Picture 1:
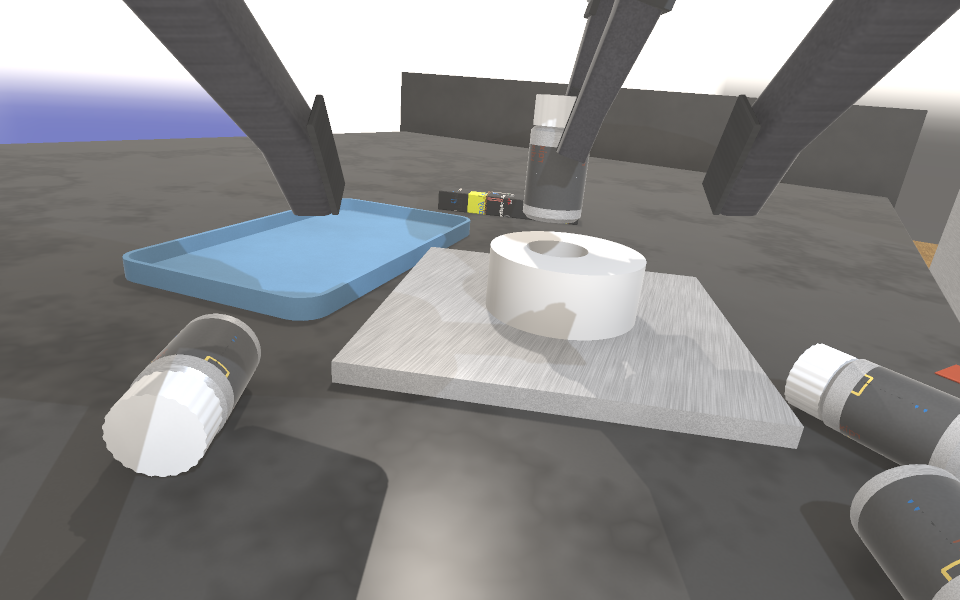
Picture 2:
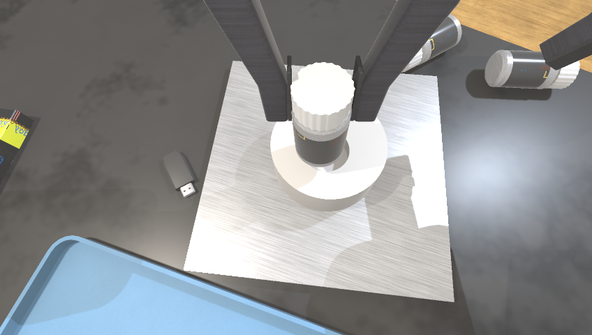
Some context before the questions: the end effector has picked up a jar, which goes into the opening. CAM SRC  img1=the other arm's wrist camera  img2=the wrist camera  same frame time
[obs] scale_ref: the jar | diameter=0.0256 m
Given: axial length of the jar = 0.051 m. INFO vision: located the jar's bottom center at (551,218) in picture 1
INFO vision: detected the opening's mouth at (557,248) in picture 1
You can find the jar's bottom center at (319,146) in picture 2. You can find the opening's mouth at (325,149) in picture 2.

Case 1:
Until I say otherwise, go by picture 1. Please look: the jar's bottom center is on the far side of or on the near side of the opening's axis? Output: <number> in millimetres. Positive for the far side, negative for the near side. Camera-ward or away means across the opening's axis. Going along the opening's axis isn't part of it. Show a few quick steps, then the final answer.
Picture 1: bottom at (551,218), opening at (557,248)
Picture 2: bottom at (319,146), opening at (325,149)
Let g be the gap along the axis, d the offset away from picture 1's camera, and s the offset to the right in picture 1
s ≈ -4.5 mm
In picture 1 it looks 13.0 mm out along the axis: 0.97 g + 0.26 d = 13.0
In picture 2 it looks -3.5 mm across the axis (right is positive): -1.0 d - 0.06 s = -3.5
Solving: g = 12.4 mm, d = 3.8 mm
Final answer: 3.8
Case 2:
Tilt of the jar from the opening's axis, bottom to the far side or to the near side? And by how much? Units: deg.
near side, 2°
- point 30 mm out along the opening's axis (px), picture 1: (566,180)
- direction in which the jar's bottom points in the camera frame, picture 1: [-0.08, 0.94, 0.33]
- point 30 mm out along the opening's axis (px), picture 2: (330,122)
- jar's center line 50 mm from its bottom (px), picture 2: (322,88)
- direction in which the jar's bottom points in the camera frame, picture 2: [0.05, 0.37, 0.93]
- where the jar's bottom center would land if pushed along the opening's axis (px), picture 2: (318,155)
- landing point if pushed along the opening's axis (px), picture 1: (547,245)
